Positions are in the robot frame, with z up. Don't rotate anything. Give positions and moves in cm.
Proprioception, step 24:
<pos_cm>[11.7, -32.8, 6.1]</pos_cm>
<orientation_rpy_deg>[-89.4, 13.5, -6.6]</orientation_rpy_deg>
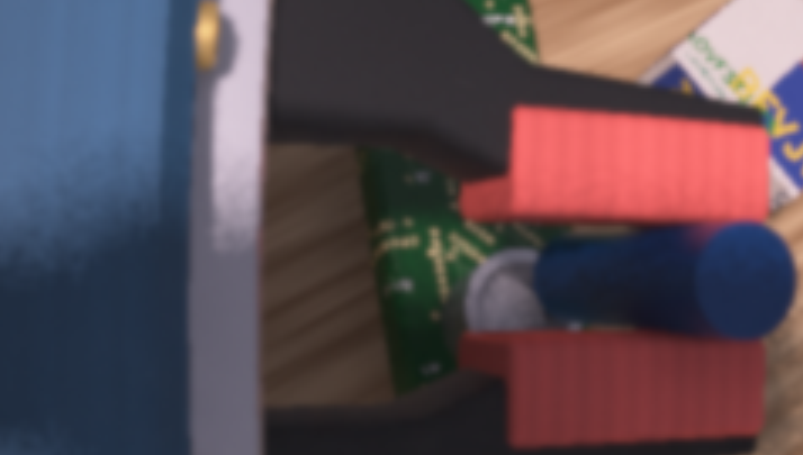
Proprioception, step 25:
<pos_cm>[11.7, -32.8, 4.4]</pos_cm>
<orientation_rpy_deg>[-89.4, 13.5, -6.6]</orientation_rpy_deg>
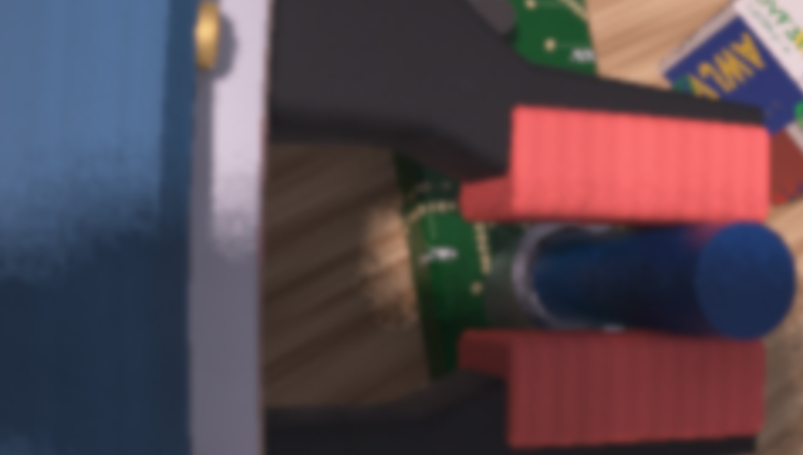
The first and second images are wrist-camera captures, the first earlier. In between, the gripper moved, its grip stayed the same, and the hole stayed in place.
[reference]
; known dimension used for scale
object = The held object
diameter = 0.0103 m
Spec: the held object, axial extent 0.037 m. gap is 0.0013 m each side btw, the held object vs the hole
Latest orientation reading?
[-89.4, 13.5, -6.6]
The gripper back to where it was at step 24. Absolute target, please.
[11.7, -32.8, 6.1]
